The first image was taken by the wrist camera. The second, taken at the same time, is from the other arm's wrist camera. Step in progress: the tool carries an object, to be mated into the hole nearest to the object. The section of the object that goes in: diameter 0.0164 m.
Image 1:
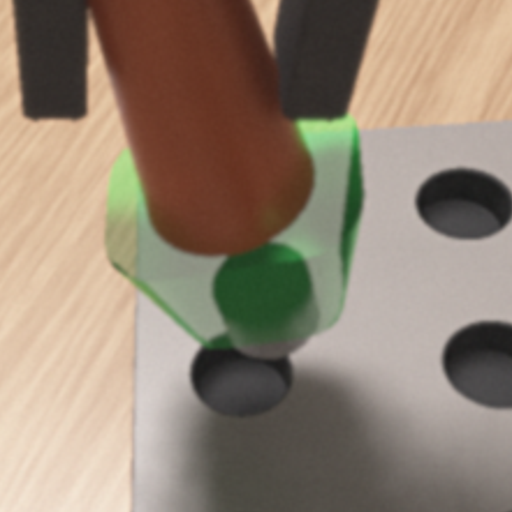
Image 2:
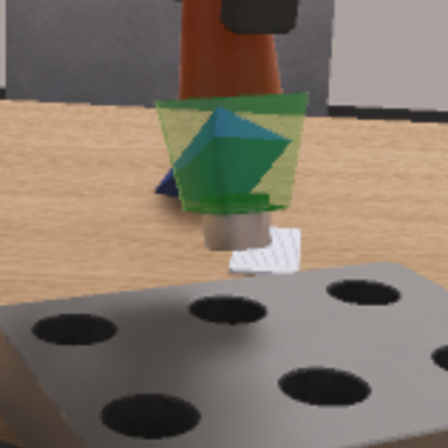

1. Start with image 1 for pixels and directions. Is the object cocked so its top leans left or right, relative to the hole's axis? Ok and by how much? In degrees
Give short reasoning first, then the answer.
Tip at x=273, y=321
50 mm back along its center line: x=205, y=118
If it were straight, that would be at x=285, y=102
The difference has a component of 79.3 px left
At about 7.6 px/mm, that's 79.3 / 7.6 = 10.4 mm
Its top leans asin(10.4 / 50) = 12° that way, so its tip points right
So: left, 12°
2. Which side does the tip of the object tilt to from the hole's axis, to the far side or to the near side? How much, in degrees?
far side, 2°
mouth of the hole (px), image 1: x=241, y=372
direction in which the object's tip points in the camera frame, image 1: [0.33, 0.47, 0.82]
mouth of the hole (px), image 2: x=228, y=309
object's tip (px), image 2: x=238, y=246
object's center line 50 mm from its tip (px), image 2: x=226, y=37
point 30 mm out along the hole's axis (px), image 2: x=234, y=192
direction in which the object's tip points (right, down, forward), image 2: [0.05, 1.00, 0.05]
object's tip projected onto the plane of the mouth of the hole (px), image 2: x=234, y=317
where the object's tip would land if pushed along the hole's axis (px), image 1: x=270, y=375
